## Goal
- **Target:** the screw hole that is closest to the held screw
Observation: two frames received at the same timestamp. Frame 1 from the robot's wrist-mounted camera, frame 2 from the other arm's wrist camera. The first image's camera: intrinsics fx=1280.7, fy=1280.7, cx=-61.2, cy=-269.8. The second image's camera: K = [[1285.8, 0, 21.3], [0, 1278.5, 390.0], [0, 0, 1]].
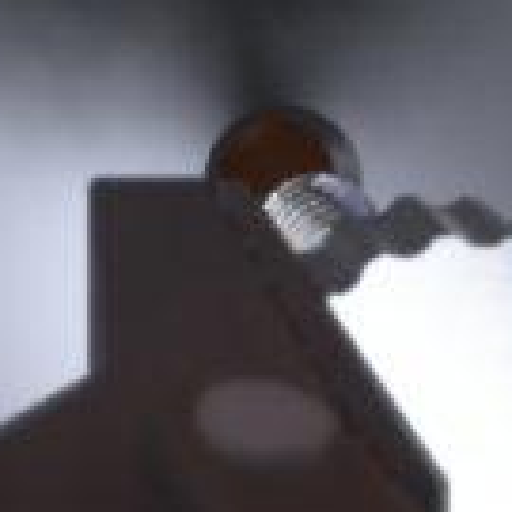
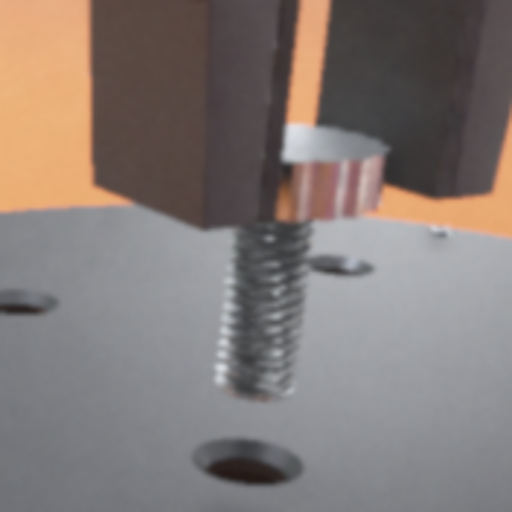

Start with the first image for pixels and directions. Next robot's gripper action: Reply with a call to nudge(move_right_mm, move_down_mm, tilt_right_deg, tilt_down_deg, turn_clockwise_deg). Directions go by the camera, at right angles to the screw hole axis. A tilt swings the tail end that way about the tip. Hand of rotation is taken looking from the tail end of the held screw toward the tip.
nudge(-0.1, -0.1, 0, 0, 0)
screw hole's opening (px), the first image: (282, 184)
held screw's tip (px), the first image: (317, 231)
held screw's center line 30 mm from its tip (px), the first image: (469, 438)
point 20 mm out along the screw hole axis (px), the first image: (355, 282)
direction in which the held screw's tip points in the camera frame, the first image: [0.00, 0.00, 1.00]
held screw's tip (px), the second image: (254, 387)
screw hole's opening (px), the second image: (247, 461)
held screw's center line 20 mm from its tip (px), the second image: (272, 232)
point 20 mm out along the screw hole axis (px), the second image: (264, 313)
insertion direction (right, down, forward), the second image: [-0.04, 0.92, 0.38]
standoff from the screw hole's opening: 10 mm
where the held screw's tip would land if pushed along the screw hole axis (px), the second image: (246, 460)
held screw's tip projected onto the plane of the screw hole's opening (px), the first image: (283, 186)
